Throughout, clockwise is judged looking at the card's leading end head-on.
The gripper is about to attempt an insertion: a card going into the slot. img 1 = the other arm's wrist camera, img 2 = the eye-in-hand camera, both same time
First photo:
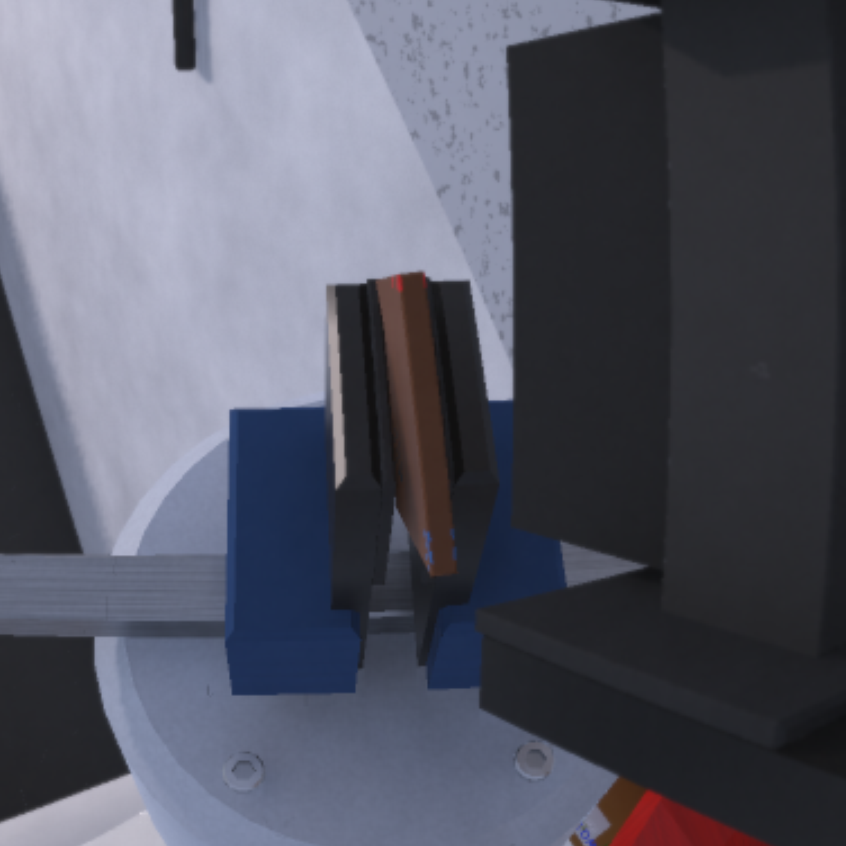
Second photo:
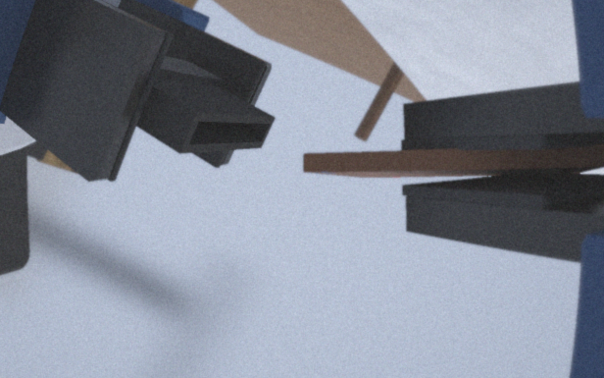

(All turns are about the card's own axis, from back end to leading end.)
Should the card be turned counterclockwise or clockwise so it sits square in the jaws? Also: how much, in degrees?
5° clockwise
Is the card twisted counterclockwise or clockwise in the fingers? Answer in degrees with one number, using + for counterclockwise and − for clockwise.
5
